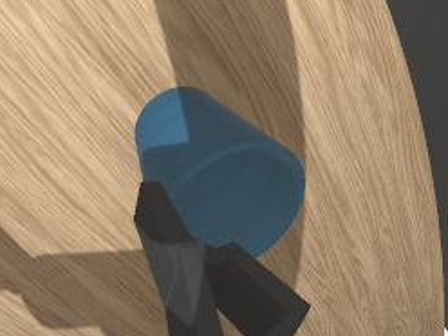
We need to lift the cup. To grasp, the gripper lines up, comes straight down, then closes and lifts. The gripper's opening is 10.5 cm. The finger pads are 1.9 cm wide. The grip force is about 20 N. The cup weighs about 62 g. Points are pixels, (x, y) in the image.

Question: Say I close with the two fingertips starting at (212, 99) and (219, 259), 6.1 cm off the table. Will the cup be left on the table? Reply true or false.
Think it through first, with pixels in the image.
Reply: Way in: clear.
The fingers overlap it by 2.4 cm from their tips.
Width at the pads: 7.7 cm
Once gripped, the pads press on it head-on.
Weight: about 62 g
Center of mass: (200, 163), 0.2 cm horizontally from the middle of where it's gripped
The pads can hold that.
Answer: false
